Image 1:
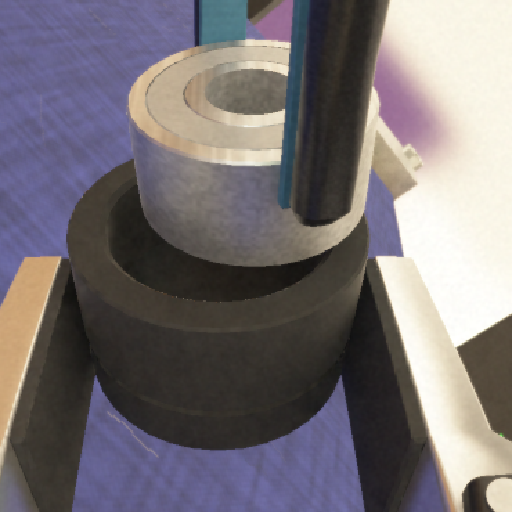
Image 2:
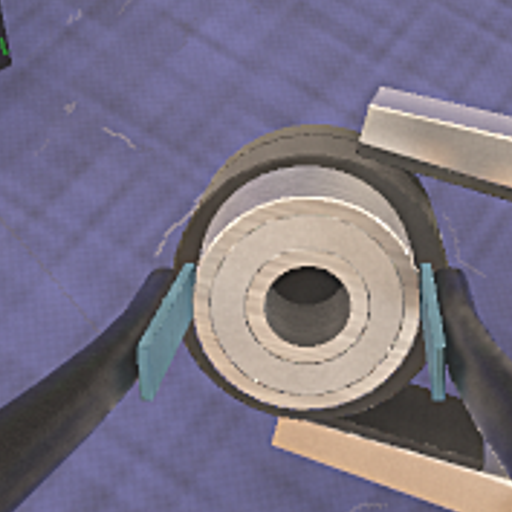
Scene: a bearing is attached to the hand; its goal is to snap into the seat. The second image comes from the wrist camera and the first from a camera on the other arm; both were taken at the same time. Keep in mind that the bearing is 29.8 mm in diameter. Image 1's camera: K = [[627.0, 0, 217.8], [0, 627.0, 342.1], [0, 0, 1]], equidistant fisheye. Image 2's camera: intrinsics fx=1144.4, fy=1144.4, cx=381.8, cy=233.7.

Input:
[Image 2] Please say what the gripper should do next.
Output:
Swing the bearing's back end 3° left and 3° closer to the camera, pivoting on its leading end. Move the bearing 0.10 cm right and 0.48 cm farther from the camera. Then guide it straight in.
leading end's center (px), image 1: (253, 186)
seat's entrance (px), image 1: (218, 217)
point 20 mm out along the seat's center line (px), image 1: (218, 81)
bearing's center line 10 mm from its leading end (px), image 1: (252, 123)
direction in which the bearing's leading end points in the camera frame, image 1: [0.04, 0.61, 0.79]
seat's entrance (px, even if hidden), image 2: (311, 292)
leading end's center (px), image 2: (306, 268)
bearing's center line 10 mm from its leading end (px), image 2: (307, 293)
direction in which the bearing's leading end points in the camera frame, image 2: [-0.07, -0.32, 0.95]
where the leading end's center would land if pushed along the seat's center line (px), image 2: (307, 260)
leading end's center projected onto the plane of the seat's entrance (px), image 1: (252, 209)
